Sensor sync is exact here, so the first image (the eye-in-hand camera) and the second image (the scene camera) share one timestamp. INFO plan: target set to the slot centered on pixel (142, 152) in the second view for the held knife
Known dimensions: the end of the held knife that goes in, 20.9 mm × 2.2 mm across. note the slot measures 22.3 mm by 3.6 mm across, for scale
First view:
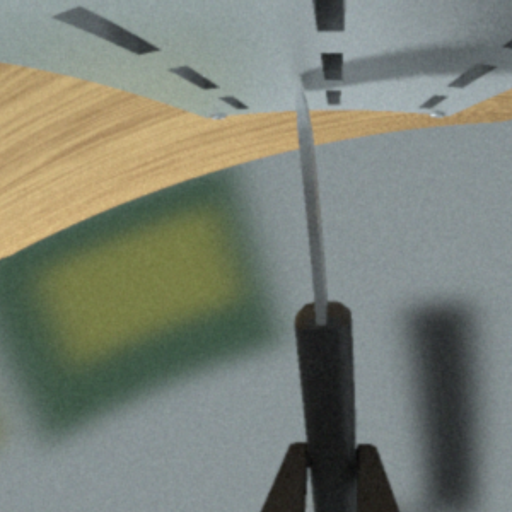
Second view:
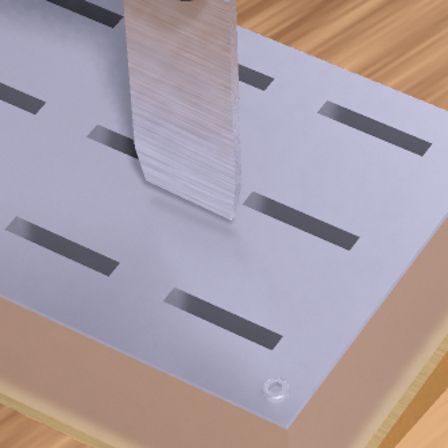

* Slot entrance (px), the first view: (332, 68)
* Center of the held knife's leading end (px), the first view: (301, 94)
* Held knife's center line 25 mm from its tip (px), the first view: (313, 202)
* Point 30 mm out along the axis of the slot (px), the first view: (336, 220)
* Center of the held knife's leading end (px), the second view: (189, 198)
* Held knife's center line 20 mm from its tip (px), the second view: (185, 116)
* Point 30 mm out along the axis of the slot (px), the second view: (121, 32)
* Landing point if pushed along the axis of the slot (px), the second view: (191, 207)
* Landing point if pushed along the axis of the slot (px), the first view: (301, 84)
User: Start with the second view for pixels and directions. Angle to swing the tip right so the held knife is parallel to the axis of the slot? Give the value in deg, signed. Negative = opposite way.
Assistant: 4
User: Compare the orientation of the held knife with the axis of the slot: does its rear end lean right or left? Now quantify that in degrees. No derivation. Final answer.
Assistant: 4 deg right
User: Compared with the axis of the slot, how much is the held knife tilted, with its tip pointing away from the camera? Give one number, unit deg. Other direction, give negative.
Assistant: -1
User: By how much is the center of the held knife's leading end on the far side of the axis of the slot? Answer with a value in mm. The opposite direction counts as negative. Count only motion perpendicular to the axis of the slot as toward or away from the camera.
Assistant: -14.9
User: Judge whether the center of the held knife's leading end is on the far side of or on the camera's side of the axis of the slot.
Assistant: Camera's side
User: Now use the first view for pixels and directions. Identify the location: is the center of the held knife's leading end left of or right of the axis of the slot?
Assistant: Left
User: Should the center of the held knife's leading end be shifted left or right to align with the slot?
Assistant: Right
